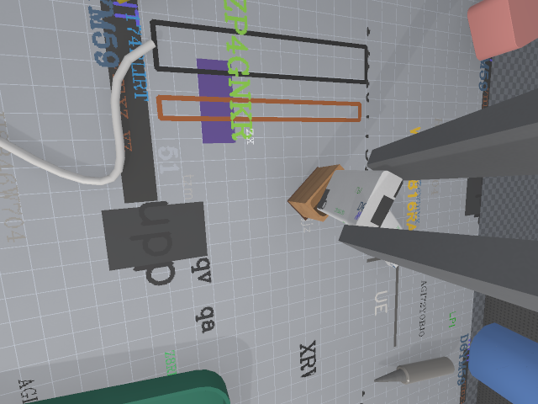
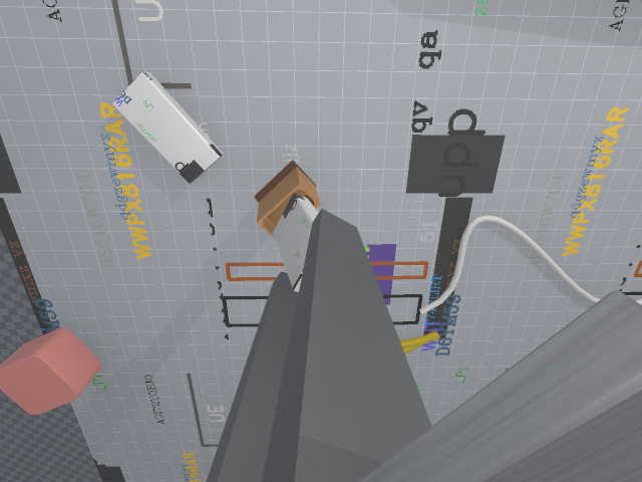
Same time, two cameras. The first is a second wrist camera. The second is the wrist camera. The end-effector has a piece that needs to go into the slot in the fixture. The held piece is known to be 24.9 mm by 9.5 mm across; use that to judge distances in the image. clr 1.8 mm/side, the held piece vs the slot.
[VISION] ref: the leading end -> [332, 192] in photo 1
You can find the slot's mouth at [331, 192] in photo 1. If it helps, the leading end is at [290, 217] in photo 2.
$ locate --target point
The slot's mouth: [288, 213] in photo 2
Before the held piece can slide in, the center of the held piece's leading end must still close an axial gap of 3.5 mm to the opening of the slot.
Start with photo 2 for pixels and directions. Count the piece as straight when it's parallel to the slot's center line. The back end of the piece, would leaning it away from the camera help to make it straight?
Yes

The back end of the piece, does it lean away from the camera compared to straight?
No

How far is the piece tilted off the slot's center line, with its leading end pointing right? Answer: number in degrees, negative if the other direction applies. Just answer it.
-9

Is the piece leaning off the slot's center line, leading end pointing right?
no

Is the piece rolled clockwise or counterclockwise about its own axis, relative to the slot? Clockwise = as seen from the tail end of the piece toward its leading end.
counterclockwise

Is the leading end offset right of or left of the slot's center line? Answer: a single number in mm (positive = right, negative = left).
1

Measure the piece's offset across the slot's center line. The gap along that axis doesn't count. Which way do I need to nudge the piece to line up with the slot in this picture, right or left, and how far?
Left, 1 mm

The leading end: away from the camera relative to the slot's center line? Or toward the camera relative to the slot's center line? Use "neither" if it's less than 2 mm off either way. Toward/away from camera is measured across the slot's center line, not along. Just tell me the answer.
neither
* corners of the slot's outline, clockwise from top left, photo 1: [339, 167], [354, 183], [323, 218], [308, 203]
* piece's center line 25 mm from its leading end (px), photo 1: [350, 196]
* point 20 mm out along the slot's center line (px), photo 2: [289, 231]
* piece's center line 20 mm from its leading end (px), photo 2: [298, 232]
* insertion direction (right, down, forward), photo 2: [-0.11, -0.48, 0.87]
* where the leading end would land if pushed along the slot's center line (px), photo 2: [290, 214]
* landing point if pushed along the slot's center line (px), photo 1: [329, 192]

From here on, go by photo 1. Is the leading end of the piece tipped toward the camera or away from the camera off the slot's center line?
away

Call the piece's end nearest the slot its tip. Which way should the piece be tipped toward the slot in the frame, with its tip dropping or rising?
dropping

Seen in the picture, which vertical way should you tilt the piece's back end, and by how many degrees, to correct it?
Up, 4°

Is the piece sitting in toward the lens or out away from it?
in

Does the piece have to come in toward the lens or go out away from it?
out
